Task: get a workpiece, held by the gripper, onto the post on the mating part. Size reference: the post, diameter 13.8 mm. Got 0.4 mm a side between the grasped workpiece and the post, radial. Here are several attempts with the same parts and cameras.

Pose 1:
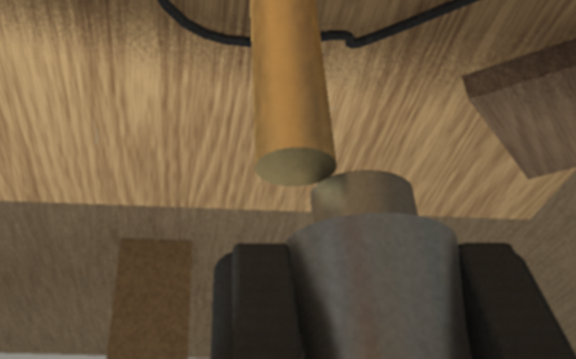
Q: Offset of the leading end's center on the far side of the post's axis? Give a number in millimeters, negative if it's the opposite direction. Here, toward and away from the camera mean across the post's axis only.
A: 9.9
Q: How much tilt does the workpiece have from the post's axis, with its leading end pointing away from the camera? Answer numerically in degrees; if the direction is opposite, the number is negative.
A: -2
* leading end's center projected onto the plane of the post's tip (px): [360, 189]

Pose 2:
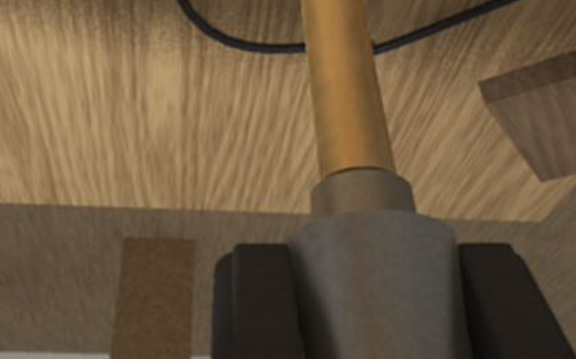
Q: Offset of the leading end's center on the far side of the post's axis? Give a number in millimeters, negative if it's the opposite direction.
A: 0.0
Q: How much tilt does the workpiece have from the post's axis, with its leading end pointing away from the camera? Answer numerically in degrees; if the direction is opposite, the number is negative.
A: 0
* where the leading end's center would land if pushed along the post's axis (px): [359, 184]

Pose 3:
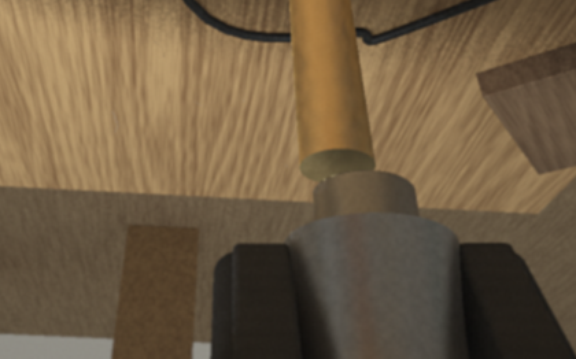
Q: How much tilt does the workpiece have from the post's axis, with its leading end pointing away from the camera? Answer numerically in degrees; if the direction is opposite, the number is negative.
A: -1
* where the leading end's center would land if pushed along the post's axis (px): [359, 167]

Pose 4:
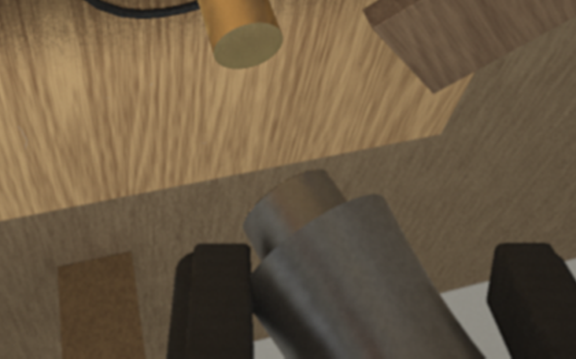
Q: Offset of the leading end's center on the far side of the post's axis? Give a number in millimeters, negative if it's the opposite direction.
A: 11.6
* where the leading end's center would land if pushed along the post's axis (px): [248, 82]

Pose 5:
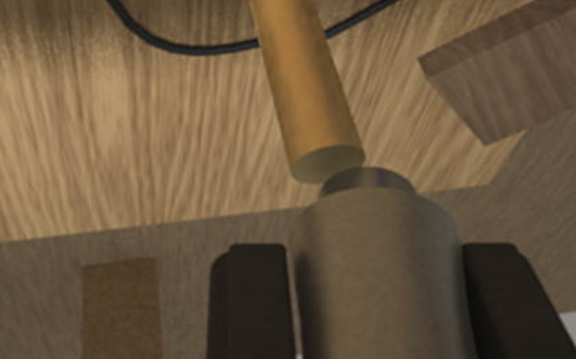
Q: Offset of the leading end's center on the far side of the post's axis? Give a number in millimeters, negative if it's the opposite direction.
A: 7.6
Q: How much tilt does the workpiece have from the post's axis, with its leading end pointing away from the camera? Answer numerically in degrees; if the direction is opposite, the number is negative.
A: 18
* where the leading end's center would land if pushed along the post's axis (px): [359, 176]
